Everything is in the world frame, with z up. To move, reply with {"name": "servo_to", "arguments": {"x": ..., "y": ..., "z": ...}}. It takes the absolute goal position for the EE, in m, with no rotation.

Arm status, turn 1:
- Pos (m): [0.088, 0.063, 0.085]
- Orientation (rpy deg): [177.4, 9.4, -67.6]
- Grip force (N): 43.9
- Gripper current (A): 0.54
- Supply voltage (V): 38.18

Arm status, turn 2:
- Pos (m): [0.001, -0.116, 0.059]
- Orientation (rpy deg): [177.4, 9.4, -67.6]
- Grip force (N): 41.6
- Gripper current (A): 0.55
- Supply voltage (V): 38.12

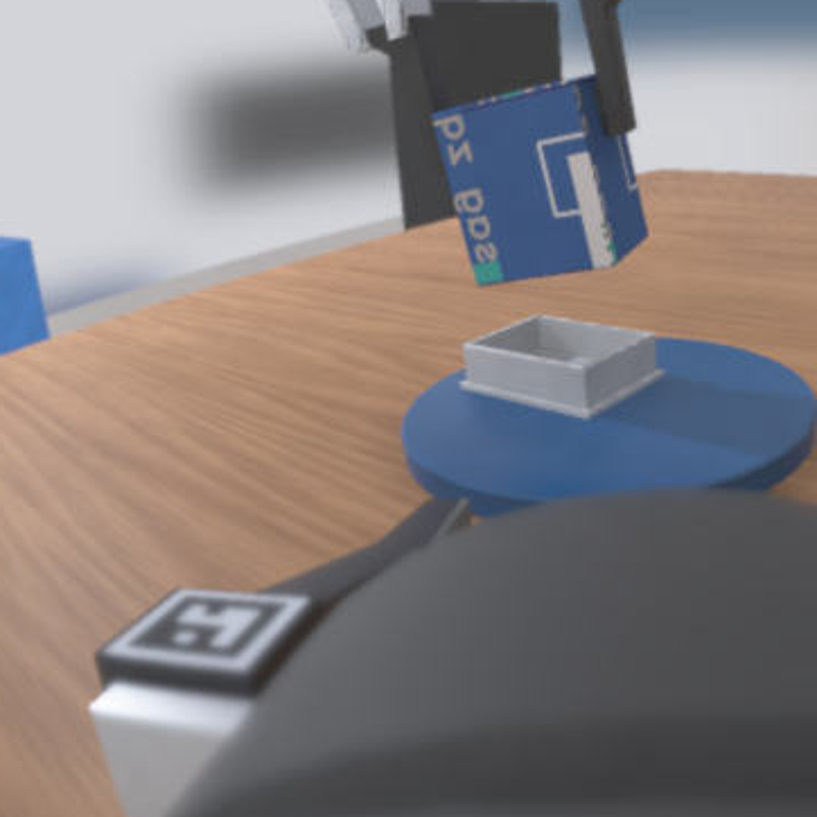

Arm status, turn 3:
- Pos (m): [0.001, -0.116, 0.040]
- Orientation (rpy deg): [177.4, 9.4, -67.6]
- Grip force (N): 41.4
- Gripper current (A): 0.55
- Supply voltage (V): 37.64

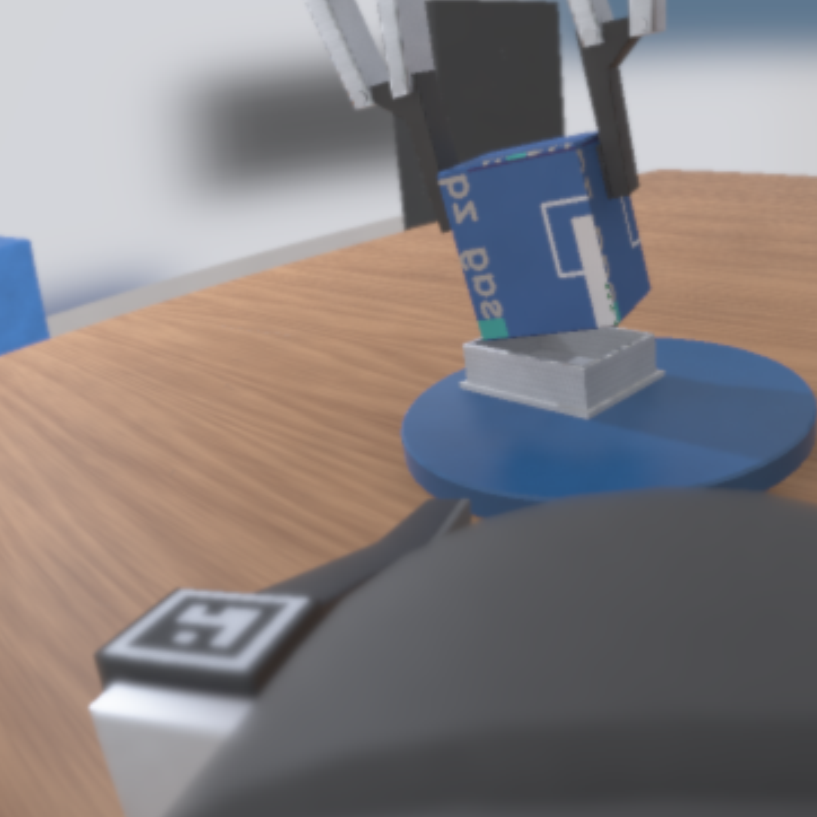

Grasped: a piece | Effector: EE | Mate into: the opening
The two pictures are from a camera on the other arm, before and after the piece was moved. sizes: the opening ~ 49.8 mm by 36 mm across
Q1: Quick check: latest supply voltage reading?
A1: 37.64 V

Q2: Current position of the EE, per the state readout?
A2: [0.001, -0.116, 0.040]

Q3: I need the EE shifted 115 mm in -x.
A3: {"name": "servo_to", "arguments": {"x": -0.114, "y": -0.116, "z": 0.040}}
